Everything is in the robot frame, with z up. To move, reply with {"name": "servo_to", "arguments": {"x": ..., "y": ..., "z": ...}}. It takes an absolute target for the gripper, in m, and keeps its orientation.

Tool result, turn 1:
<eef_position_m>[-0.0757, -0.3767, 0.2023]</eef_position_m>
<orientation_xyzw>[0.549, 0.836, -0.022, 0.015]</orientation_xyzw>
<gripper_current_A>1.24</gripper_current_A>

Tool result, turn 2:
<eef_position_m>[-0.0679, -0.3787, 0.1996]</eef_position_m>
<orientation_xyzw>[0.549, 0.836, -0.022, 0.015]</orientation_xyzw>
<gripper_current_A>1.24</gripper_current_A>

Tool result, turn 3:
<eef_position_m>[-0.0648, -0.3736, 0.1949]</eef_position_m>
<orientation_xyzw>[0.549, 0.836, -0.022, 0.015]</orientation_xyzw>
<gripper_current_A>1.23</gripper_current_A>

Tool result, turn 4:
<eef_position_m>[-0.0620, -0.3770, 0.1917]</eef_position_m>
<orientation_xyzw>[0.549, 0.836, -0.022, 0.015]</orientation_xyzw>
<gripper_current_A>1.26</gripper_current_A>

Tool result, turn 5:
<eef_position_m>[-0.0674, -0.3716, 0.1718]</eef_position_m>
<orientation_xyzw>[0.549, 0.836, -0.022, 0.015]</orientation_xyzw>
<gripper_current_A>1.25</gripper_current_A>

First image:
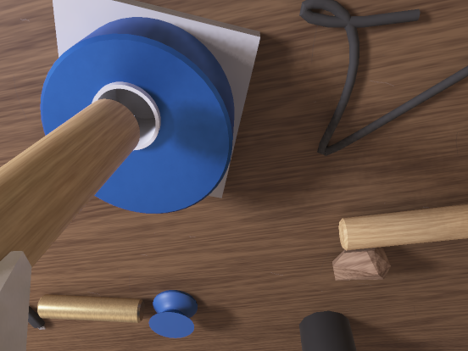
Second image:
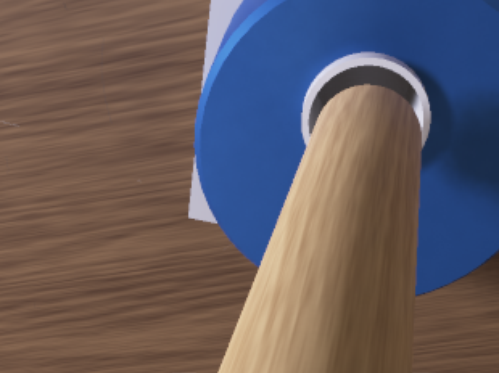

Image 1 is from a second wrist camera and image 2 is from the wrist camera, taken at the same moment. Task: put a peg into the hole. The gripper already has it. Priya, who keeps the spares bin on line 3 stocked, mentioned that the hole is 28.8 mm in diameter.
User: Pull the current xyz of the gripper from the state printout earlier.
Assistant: [-0.0674, -0.3716, 0.1718]

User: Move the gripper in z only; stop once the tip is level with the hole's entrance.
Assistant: {"name": "servo_to", "arguments": {"x": -0.0674, "y": -0.3716, "z": 0.1566}}
